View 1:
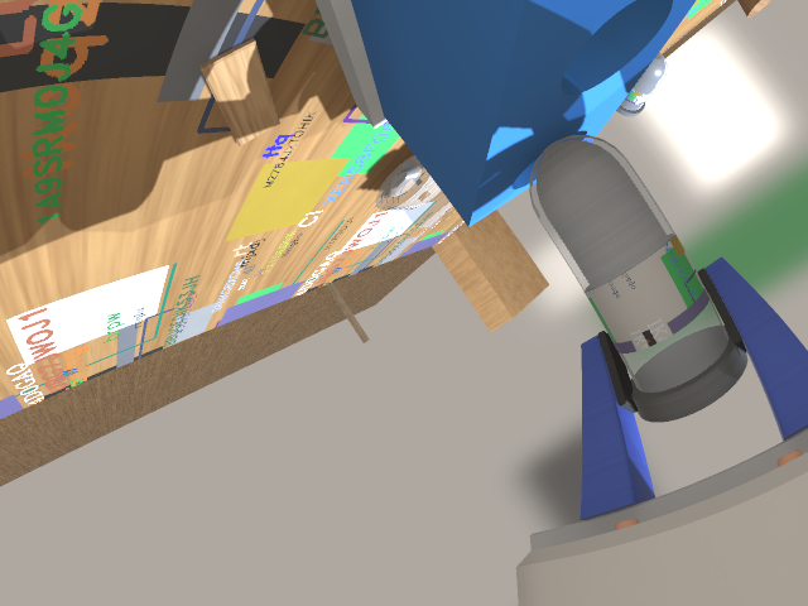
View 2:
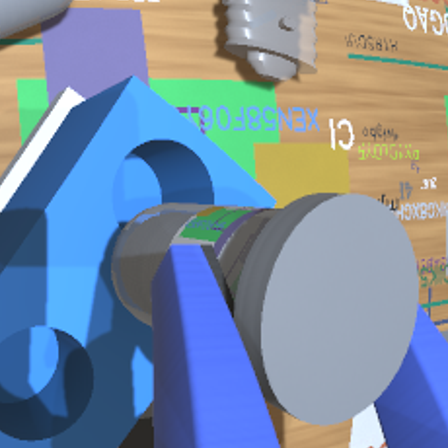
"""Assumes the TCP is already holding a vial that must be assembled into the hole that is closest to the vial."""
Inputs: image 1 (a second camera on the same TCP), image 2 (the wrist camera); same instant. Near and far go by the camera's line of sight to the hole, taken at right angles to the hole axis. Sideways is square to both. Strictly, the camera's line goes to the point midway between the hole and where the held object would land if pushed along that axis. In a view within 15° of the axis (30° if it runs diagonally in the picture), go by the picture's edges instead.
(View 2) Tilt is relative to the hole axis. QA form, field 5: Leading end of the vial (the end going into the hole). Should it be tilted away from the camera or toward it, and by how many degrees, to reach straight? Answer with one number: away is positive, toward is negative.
2°
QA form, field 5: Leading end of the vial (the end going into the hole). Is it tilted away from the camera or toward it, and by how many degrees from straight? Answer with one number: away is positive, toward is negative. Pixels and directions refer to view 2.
-2°
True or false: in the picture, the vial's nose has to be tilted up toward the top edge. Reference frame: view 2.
False
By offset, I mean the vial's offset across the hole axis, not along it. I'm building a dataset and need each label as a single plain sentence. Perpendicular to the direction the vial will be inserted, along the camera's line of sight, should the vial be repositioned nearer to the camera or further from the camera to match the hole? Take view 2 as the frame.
It should be repositioned further from the camera.
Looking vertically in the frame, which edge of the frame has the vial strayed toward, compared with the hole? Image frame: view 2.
The bottom edge
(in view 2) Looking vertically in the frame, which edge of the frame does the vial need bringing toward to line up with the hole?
The top edge
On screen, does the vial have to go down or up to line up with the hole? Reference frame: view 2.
Up
